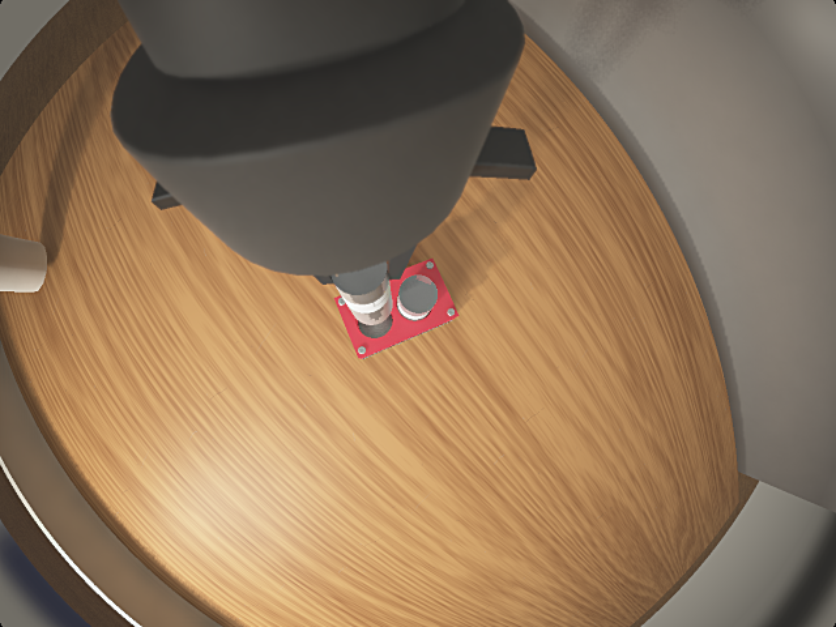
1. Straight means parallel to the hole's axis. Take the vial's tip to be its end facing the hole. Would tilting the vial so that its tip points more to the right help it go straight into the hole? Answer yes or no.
no

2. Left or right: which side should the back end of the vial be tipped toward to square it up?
Right

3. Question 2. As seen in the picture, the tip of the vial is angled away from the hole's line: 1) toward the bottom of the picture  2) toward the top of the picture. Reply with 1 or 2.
1

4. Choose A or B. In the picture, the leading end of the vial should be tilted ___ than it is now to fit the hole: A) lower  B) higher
B

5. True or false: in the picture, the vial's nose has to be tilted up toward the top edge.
True

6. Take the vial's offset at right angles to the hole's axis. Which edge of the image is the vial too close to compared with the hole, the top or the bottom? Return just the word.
top

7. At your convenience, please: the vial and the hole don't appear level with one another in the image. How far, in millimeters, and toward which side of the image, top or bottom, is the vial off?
Toward the top, 4 mm
